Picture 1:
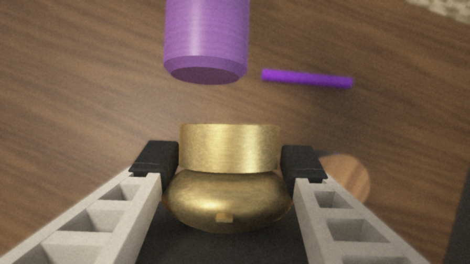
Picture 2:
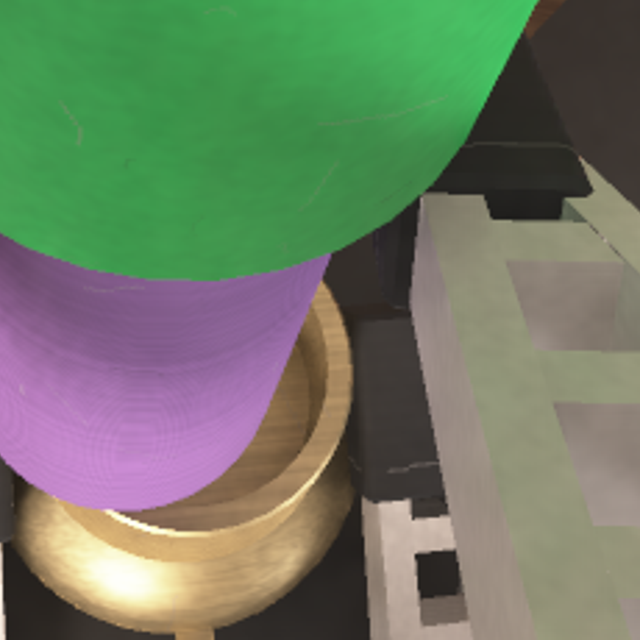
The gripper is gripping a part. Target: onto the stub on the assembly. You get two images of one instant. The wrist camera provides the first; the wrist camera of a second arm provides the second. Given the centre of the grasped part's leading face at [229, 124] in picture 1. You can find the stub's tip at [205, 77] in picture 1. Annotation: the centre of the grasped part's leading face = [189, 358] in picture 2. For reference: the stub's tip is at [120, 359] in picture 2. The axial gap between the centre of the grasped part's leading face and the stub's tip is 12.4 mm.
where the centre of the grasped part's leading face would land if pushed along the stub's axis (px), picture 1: [231, 81]
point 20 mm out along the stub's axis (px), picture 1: [202, 151]
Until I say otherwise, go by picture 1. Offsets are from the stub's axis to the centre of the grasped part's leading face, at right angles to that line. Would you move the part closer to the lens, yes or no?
Yes
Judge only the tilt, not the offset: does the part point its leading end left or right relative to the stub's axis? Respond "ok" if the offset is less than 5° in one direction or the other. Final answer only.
ok
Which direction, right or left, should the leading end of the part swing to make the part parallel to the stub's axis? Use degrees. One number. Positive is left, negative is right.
-1
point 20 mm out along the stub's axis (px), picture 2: [108, 442]
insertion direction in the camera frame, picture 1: [0.03, -1.00, 0.06]
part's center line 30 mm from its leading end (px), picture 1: [226, 231]
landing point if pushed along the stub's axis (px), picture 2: [204, 300]
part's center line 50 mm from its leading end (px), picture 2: [151, 492]
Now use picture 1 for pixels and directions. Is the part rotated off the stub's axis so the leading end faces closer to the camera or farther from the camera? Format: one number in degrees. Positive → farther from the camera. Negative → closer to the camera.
-3
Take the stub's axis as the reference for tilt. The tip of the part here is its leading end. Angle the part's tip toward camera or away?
away
